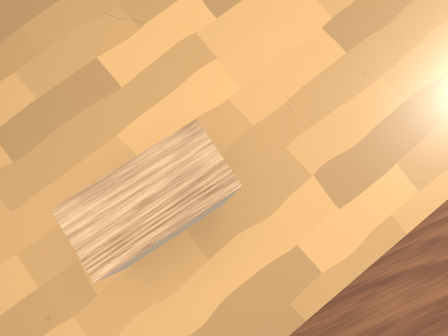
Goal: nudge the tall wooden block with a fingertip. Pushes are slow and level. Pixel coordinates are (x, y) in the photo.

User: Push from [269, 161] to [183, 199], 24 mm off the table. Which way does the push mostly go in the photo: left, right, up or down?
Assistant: left

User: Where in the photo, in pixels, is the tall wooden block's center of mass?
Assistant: [155, 207]

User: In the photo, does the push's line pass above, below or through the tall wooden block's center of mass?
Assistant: Through it

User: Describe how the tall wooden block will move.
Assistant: It slides along with almost no turn.
